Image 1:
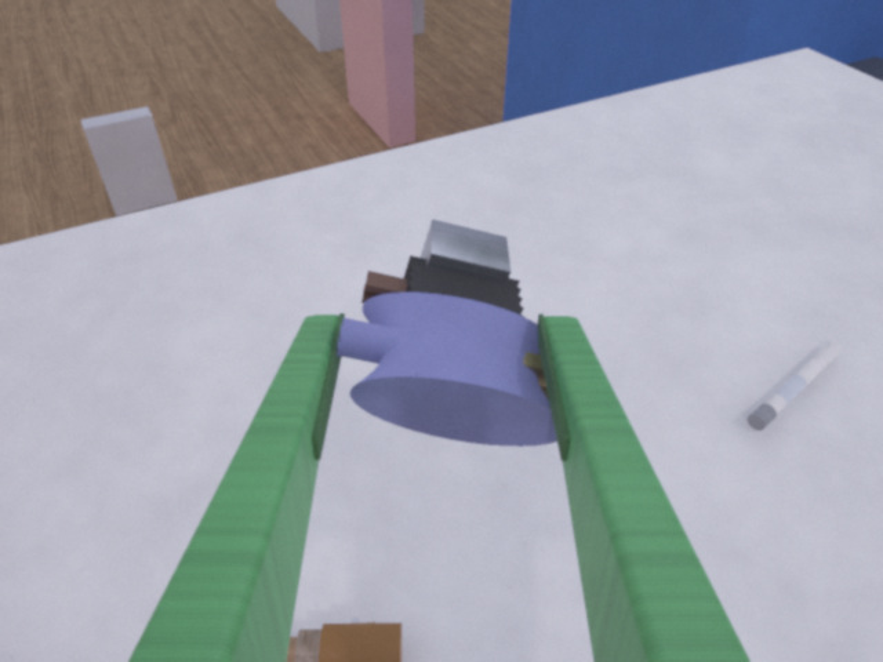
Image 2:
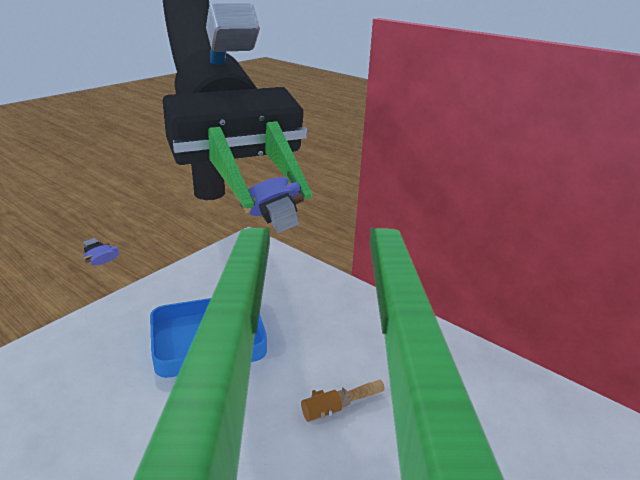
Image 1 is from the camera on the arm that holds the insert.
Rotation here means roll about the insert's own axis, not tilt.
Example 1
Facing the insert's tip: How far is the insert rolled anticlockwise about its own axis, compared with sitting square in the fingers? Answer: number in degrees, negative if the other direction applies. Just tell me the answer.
15
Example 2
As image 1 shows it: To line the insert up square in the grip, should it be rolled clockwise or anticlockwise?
anticlockwise
